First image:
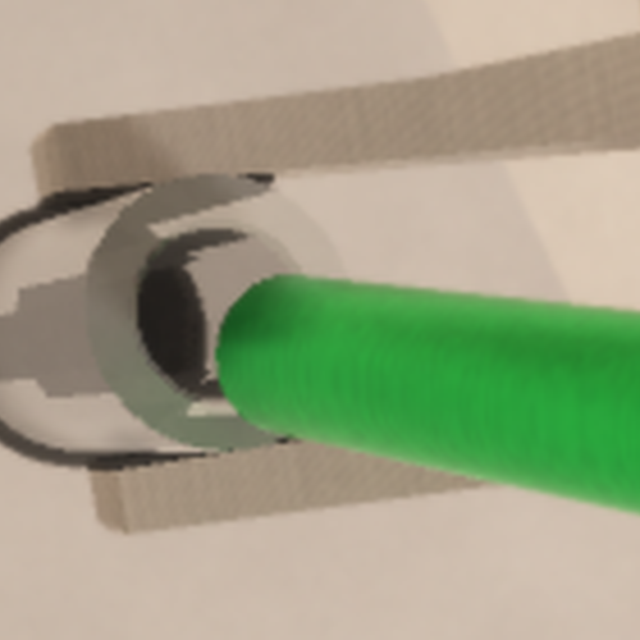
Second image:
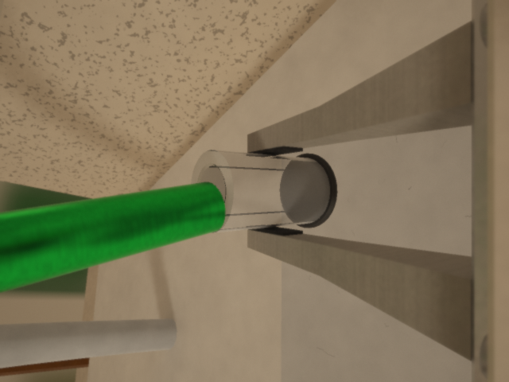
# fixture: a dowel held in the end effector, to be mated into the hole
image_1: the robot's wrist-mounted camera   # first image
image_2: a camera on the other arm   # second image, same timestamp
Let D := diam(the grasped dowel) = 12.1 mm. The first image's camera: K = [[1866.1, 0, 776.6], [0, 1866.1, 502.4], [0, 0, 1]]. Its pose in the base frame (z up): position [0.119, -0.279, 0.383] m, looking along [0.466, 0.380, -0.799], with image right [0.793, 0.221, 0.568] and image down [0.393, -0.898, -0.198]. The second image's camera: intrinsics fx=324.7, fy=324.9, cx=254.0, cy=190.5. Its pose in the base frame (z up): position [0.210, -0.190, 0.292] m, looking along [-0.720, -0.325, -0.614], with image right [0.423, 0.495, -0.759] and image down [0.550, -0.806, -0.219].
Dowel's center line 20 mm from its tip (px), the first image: [438, 379]
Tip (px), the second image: [209, 206]
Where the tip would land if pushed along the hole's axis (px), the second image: [217, 206]
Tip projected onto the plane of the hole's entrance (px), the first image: [277, 355]
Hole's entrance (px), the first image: [225, 313]

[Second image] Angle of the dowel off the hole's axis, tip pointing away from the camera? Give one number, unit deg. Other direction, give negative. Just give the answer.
5

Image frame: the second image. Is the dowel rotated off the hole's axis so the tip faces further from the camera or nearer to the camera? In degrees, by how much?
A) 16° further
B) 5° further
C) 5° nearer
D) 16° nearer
B

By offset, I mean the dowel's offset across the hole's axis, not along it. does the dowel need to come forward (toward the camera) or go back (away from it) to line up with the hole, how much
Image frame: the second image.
back, 3.4 mm

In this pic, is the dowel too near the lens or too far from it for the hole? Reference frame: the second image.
Too near
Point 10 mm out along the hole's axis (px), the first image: [277, 305]
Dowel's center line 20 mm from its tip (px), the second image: [127, 224]
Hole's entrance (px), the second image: [209, 191]

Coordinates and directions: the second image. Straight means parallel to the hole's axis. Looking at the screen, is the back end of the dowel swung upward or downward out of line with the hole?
downward
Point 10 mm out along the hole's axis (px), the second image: [172, 191]
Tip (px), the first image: [289, 354]
